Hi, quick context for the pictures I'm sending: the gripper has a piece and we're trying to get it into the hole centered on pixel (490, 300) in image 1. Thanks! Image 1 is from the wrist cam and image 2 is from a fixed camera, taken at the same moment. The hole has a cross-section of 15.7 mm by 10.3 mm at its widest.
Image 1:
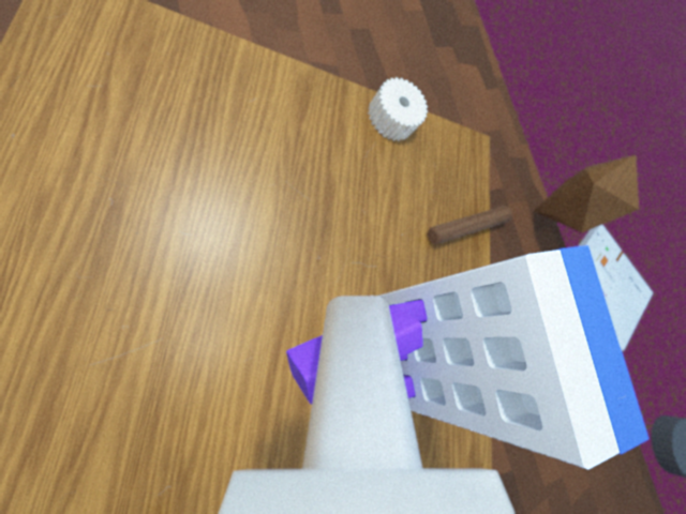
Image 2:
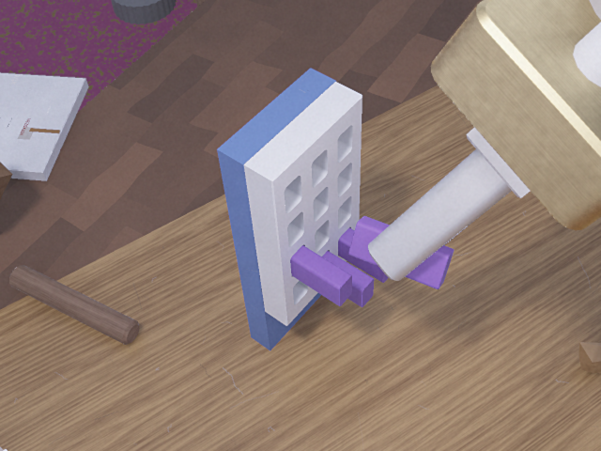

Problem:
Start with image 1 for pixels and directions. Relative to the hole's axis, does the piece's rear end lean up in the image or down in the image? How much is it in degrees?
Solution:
Down, 11.6°

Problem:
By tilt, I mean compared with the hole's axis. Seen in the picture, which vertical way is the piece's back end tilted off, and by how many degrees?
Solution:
Down, 11.6°

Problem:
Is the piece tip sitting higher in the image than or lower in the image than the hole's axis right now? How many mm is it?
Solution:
Lower, 2.3 mm

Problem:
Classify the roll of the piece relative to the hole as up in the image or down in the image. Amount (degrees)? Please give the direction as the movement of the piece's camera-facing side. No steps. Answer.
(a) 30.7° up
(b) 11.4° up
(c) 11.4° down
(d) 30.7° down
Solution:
d

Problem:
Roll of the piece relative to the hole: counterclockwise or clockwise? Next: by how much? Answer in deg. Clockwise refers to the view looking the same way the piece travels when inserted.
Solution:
Clockwise, 30.7°

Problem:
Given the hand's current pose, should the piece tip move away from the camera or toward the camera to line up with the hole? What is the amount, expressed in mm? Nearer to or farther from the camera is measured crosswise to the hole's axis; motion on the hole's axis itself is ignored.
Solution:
Toward, 6.4 mm

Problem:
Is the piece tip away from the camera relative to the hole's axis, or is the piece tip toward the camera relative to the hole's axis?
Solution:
Away

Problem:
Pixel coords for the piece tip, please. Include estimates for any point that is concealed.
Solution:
(407, 324)

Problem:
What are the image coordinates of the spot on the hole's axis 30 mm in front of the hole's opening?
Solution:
(413, 315)

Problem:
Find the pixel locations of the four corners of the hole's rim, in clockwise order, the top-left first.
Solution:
(469, 288), (504, 281), (513, 314), (477, 317)

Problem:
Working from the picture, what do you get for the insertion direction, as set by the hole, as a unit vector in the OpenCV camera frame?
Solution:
[0.91, -0.10, 0.40]

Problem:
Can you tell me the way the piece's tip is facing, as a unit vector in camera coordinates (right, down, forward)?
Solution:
[0.86, -0.30, 0.41]

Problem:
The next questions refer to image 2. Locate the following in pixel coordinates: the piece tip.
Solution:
(356, 235)

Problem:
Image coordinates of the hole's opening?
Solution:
(293, 194)

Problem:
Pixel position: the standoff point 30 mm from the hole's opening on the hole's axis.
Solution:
(355, 231)

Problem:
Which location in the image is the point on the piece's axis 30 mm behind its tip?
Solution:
(429, 263)

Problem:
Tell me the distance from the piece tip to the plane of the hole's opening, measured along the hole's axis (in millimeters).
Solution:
28.8 mm

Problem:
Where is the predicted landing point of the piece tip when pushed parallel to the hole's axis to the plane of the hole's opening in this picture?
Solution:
(298, 200)

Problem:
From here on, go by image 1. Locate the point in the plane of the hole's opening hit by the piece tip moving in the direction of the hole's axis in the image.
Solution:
(478, 309)

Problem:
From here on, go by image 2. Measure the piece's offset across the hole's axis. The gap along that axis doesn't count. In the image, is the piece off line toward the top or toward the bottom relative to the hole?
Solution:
Toward the bottom
